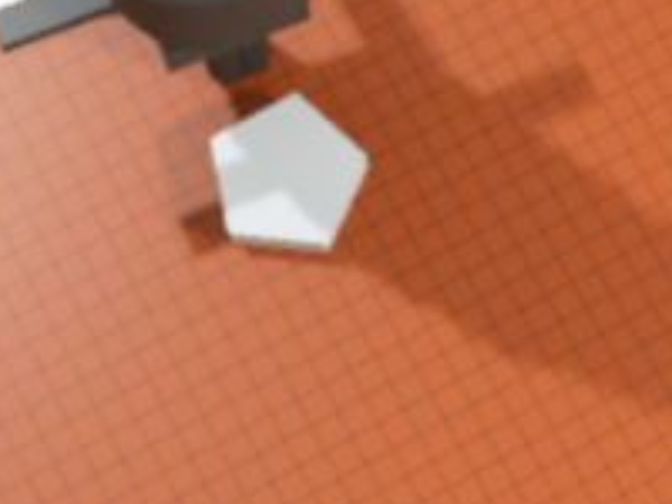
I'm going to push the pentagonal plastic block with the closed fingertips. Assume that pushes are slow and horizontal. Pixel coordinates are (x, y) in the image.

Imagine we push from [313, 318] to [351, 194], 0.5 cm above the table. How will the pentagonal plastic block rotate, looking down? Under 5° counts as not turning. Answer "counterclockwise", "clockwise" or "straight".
counterclockwise
